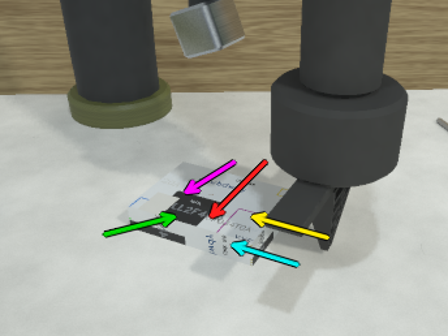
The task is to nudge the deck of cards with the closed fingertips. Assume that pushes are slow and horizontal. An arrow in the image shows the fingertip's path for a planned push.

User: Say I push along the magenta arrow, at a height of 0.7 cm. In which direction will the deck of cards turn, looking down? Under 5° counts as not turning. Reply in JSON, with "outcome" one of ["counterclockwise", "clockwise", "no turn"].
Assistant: {"outcome": "counterclockwise"}
